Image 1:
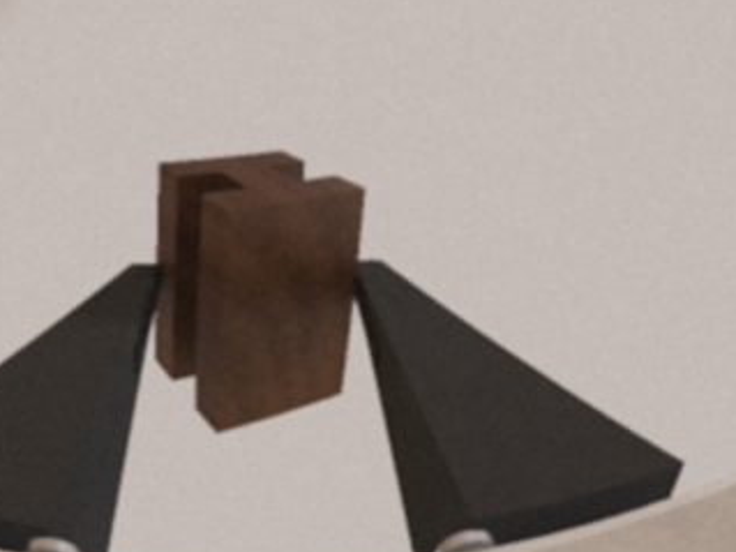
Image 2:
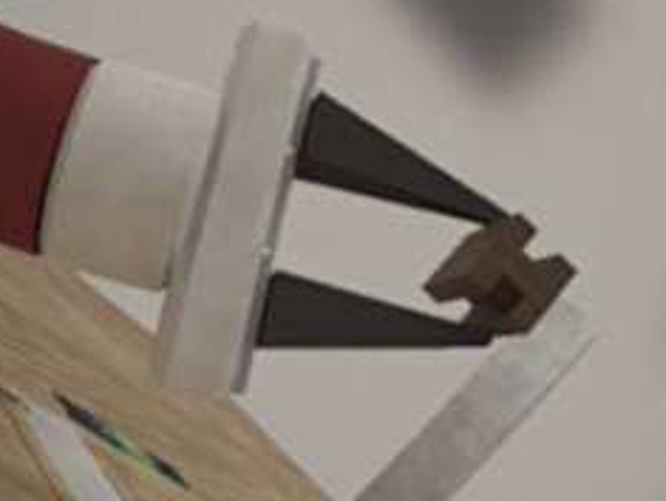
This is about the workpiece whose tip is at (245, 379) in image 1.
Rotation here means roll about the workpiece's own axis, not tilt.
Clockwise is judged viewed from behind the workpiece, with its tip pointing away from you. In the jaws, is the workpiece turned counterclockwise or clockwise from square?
counterclockwise
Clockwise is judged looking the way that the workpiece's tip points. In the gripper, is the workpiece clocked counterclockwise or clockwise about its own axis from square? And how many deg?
counterclockwise, 30.2°
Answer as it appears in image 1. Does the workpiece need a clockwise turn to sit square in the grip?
yes
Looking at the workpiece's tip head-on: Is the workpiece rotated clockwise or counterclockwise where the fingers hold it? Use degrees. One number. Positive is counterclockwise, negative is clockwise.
-30.2
